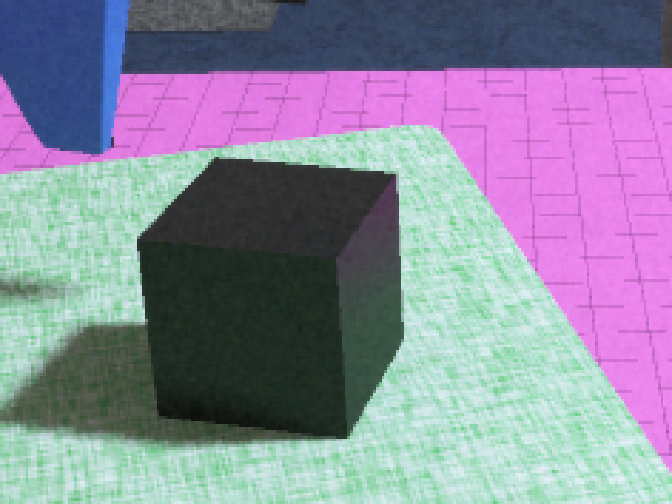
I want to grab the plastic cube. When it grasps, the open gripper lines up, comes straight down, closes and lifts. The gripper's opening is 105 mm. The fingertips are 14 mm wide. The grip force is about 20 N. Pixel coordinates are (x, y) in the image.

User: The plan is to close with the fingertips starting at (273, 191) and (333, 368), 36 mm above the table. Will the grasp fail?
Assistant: No
